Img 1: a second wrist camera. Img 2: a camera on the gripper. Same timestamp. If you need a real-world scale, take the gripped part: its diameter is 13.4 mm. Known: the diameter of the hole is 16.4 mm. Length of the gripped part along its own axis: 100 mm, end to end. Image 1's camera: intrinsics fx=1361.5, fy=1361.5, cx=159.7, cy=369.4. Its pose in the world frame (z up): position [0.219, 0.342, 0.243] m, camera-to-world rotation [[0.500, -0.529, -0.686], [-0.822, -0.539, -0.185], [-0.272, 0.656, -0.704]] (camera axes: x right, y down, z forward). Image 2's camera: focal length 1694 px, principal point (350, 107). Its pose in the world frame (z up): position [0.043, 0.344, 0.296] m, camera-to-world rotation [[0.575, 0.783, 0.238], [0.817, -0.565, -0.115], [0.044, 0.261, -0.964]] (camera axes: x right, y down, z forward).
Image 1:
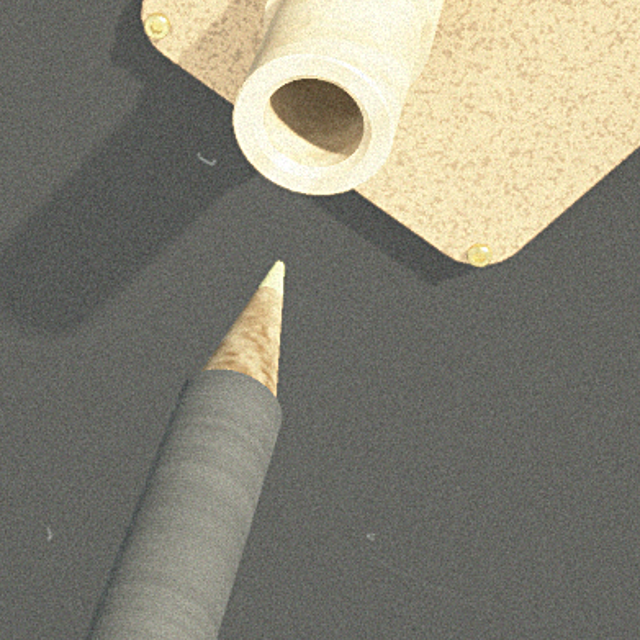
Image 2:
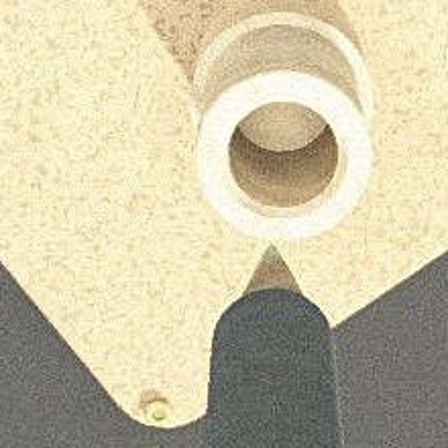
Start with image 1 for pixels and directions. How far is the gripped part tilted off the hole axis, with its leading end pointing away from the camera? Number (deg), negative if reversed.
0

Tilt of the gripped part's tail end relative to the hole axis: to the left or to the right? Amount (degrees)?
0°
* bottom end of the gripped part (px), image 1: (279, 265)
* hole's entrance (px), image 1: (311, 128)
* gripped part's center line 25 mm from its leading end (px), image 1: (239, 381)
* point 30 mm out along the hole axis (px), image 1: (271, 239)
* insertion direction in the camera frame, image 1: [0.27, -0.66, 0.70]
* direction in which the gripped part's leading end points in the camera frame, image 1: [0.27, -0.65, 0.71]
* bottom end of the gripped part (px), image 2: (272, 249)
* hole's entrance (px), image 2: (282, 157)
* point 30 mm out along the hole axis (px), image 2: (284, 224)
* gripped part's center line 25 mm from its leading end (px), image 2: (272, 326)
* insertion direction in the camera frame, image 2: [-0.04, -0.26, 0.96]
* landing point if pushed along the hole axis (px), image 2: (272, 168)
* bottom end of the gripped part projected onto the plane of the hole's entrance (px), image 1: (325, 134)
